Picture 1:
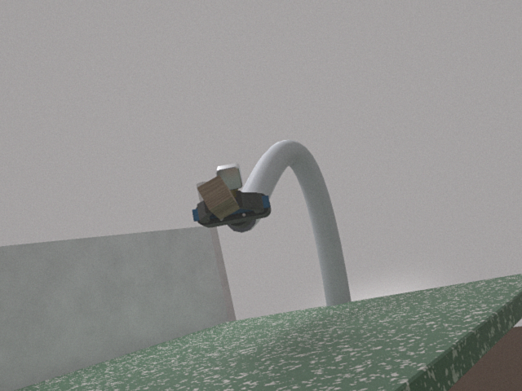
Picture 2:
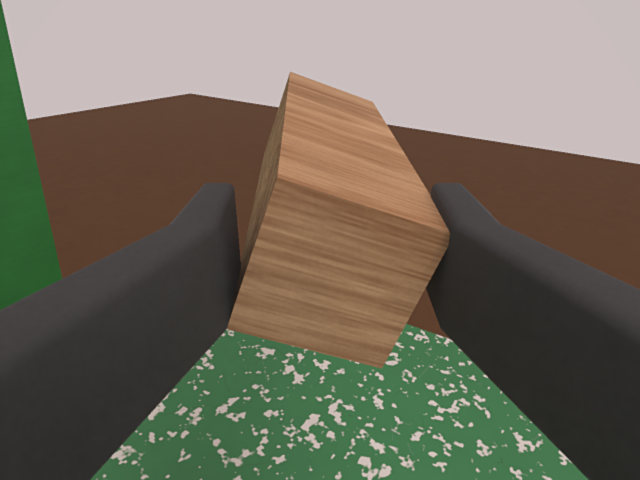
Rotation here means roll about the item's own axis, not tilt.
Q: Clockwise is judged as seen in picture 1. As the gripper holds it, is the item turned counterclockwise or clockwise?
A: counterclockwise
